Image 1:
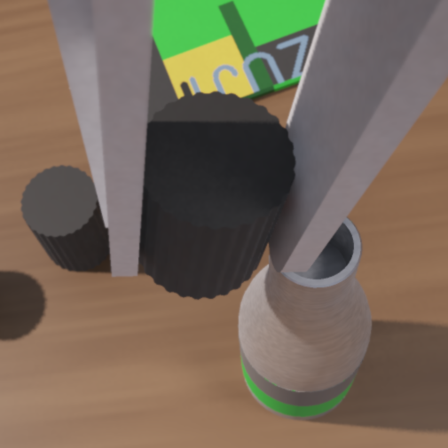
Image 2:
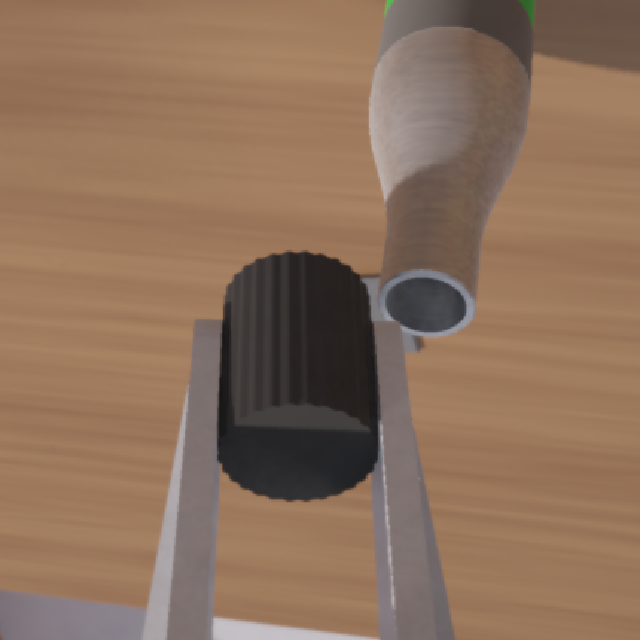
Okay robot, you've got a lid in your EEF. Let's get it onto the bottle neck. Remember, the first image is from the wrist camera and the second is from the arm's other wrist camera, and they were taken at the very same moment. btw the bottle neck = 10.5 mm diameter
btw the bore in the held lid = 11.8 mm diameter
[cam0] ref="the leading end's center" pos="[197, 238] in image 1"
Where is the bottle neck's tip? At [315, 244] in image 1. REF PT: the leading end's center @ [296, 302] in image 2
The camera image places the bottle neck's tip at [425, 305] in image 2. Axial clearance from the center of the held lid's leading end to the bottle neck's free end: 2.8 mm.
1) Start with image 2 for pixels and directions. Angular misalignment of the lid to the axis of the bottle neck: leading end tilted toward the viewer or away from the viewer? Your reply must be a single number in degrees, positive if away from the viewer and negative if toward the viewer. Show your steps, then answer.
If it were straight, the lid would be seen about 49° from end-on
It's seen about 47° from end-on
Its back end leans 49 - 47 = 2° toward the viewer, so its leading end points away from the viewer
So: 2
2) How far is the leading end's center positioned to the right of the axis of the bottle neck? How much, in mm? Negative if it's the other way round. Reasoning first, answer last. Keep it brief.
Leading end at [296, 302], bottle neck at [425, 305]
Gap along the axis ≈ 2.8 mm
Pushed straight on, it lands at [300, 282]
Its miss has a component of 127.1 px to the left
Scale that way ≈ 9.42 px/mm
Offset = 127.1 / 9.42 = 13.5 mm
So: -13.5
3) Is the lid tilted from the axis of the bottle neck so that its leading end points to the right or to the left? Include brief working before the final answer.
Leading end at [296, 302]
10 mm back along its center line: [297, 376]
If it were straight, that would be at [281, 376]
The difference has a component of 16.2 px to the right
At about 10.04 px/mm, that's 16.2 / 10.04 = 1.6 mm
Its back end leans asin(1.6 / 10) = 9° that way, so its leading end points to the left
So: Left
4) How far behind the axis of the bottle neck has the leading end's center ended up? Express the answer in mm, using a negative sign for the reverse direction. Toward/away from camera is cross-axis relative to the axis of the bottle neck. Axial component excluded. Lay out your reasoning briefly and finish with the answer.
Image 2: leading end at [296, 302], bottle neck at [425, 305]
Image 1: leading end at [197, 238], bottle neck at [315, 244]
Let g be the gap along the axis, d the offset away from image 2's camera, and s the offset to the right in image 2
s ≈ -13.5 mm
In image 2 it looks 1.3 mm out along the axis: 0.74 g + 0.67 d + 0.04 s = 1.3
In image 1 it looks -1.3 mm out along the axis: 0.38 g - 0.91 d + 0.19 s = -1.3
Solving: g = 2.7 mm, d = -0.3 mm
So: -0.3
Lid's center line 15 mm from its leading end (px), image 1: [210, 179]
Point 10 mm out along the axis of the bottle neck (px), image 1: [320, 210]
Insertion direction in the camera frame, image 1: [0.23, 0.39, 0.89]
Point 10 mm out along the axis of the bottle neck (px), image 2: [417, 379]
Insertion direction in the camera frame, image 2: [0.16, -0.67, 0.72]
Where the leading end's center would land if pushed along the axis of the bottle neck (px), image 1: [199, 247]
